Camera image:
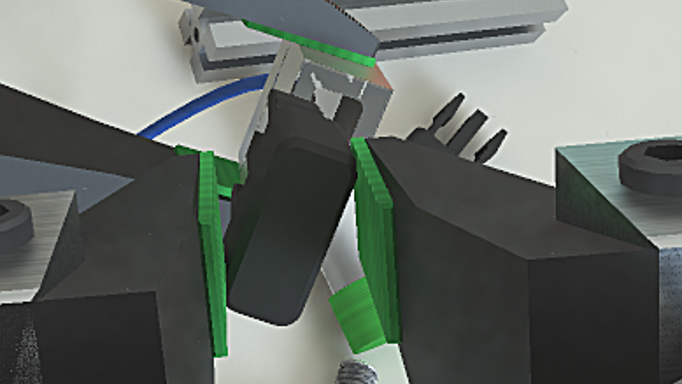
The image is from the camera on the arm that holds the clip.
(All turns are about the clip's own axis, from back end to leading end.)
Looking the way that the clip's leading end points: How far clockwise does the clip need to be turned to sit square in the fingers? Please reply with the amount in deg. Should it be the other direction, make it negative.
-25
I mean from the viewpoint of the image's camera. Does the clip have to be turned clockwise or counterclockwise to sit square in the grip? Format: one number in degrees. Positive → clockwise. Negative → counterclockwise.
-25
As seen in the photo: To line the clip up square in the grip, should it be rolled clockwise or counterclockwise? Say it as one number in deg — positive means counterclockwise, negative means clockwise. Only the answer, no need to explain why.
25
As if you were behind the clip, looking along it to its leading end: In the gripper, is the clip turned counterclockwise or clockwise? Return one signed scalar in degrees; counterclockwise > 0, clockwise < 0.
-25
